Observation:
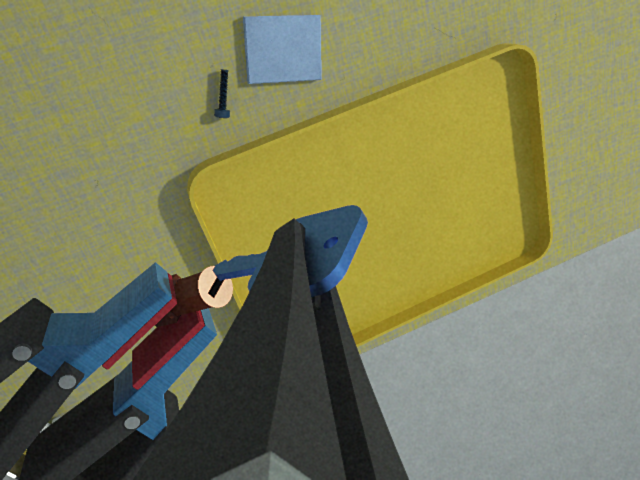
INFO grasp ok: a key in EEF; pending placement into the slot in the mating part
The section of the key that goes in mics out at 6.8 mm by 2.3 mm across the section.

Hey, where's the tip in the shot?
(216, 270)
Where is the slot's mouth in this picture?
(215, 286)
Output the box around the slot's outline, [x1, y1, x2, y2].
[207, 274, 224, 298]
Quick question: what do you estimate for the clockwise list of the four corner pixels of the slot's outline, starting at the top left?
(217, 274), (224, 280), (213, 298), (207, 293)
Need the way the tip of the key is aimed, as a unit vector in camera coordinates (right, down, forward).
[-0.78, 0.16, 0.61]
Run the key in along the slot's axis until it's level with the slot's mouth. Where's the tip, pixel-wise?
(195, 277)
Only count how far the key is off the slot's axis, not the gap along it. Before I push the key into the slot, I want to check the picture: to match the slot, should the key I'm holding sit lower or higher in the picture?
lower
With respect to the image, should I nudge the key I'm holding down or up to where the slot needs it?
down
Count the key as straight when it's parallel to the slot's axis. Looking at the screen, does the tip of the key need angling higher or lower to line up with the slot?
Lower
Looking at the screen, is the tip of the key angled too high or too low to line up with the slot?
Too high
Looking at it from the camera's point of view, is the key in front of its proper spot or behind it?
front
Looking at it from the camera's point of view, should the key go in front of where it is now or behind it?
behind
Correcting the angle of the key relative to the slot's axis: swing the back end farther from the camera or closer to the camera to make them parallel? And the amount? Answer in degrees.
Closer, 3 deg
